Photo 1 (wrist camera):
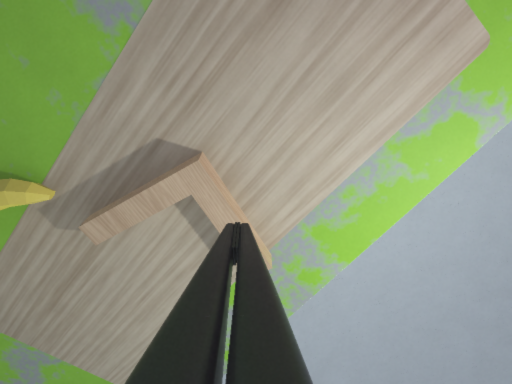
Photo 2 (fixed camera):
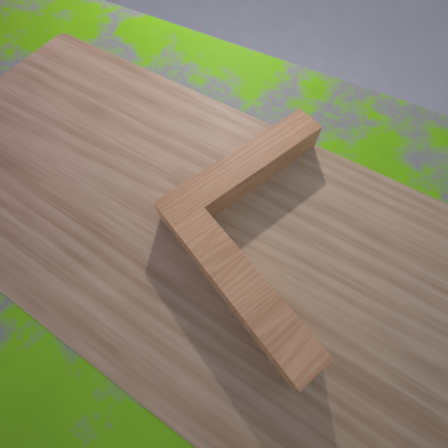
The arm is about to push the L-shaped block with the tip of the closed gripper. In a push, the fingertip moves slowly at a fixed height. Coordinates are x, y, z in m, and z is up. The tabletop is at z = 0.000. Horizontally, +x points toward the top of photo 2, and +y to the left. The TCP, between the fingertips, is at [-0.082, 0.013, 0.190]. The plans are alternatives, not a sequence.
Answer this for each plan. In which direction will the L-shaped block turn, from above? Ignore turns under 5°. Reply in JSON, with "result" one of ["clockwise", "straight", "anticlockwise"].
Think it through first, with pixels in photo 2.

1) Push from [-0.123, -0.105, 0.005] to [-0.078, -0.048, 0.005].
Center of mass: [243, 220]
Path: [264, 209] to [199, 167]
Looking along the push, its line passes 0.023 m right of the center of mass.
Pushing on the right turns it counterclockwise.
Answer: {"result": "anticlockwise"}

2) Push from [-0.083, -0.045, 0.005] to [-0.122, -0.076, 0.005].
Center of mass: [243, 220]
Path: [195, 171] to [229, 209]
Looking along the push, its line passes 0.001 m left of the center of mass.
That leaves almost no lever to turn it.
Answer: {"result": "straight"}

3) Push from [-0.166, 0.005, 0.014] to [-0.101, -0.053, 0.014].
Center of mass: [243, 220]
Path: [124, 255] to [203, 182]
Looking along the push, its line passes 0.049 m left of the center of mass.
Pushing on the left turns it clockwise.
Answer: {"result": "clockwise"}
